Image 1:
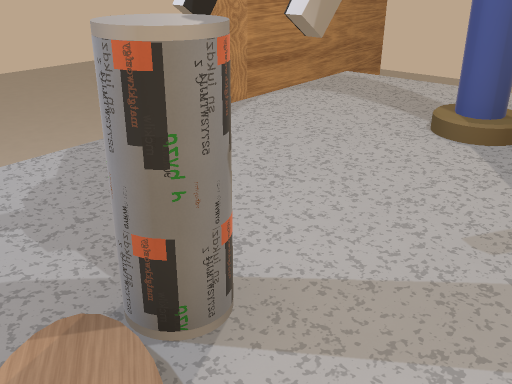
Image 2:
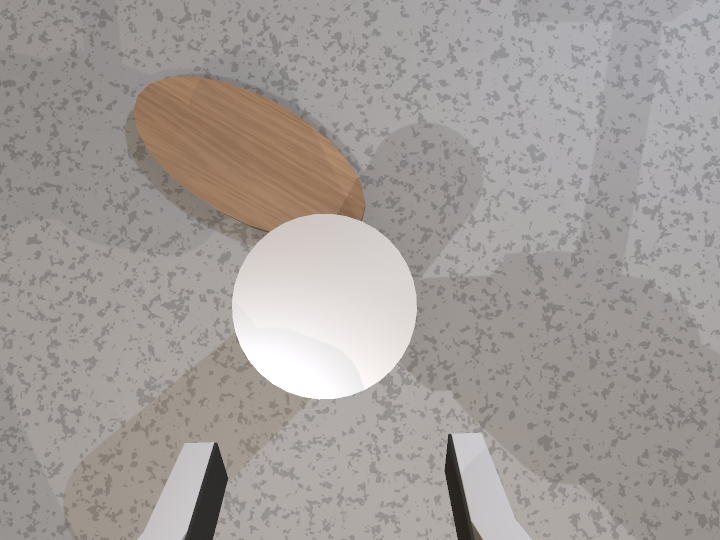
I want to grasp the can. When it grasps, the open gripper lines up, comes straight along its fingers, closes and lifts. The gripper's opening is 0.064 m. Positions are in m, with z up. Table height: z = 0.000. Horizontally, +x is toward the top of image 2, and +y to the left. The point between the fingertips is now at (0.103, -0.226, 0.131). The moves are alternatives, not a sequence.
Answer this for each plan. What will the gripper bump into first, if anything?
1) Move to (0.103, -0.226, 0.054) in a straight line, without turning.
Nothing
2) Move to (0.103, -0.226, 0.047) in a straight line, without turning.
Nothing
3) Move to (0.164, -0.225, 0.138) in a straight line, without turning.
Nothing
